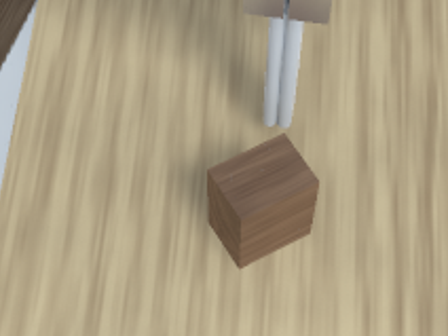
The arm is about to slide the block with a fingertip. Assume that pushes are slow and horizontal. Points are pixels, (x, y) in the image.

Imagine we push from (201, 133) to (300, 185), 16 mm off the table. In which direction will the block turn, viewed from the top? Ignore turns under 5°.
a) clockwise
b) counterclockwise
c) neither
a
